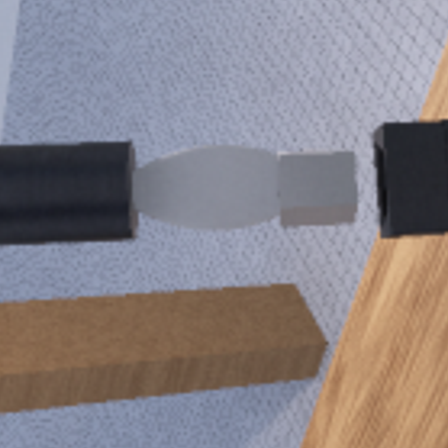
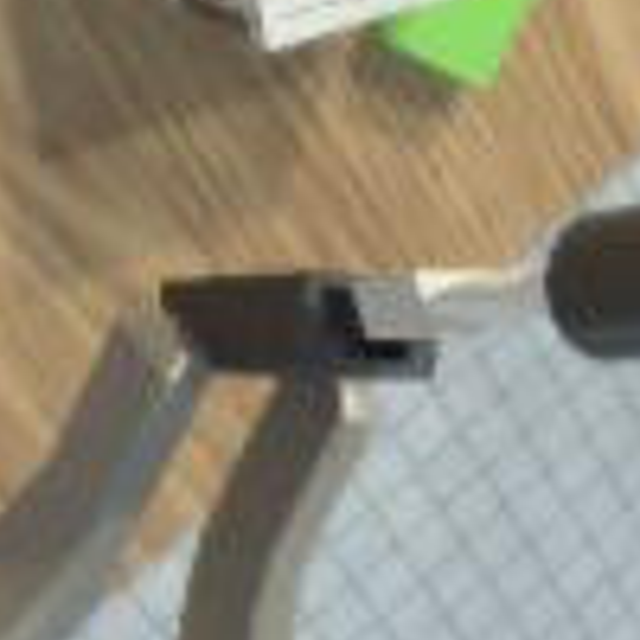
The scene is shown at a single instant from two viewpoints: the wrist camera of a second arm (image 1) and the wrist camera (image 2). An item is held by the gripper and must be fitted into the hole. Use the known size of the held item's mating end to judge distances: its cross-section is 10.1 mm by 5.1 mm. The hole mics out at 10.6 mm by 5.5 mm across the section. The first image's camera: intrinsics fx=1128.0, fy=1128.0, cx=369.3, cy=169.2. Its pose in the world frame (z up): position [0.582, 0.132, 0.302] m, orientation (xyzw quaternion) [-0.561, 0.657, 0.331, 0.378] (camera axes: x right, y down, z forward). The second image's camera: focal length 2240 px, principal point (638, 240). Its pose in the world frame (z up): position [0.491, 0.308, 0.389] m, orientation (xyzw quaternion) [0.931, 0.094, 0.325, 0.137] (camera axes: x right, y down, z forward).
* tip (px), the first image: (355, 182)
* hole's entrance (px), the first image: (381, 182)
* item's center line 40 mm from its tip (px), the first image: (36, 194)
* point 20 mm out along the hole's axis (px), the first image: (224, 192)
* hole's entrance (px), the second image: (372, 326)
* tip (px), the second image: (397, 309)
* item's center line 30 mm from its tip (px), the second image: (623, 284)
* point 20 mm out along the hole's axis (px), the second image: (506, 322)
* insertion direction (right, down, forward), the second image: [-0.64, 0.04, 0.77]
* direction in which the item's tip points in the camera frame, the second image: [-0.66, 0.09, 0.74]
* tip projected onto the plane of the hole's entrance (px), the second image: (377, 310)
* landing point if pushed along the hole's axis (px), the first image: (379, 180)

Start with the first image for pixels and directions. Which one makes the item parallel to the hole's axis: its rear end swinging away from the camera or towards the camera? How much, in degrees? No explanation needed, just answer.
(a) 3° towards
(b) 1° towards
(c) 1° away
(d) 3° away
a

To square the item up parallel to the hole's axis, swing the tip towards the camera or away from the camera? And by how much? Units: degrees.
away, 3°

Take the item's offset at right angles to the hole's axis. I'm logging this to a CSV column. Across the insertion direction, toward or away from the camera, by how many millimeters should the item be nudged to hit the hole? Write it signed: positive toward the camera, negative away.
1

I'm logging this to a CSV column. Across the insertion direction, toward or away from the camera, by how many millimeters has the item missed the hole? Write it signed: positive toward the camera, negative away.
-1

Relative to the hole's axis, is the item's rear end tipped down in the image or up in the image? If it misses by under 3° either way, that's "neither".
neither

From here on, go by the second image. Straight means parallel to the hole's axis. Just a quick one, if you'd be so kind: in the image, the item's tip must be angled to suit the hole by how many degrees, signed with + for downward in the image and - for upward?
-2°

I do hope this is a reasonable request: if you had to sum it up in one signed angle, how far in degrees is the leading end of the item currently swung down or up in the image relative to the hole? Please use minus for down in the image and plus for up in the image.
-2°
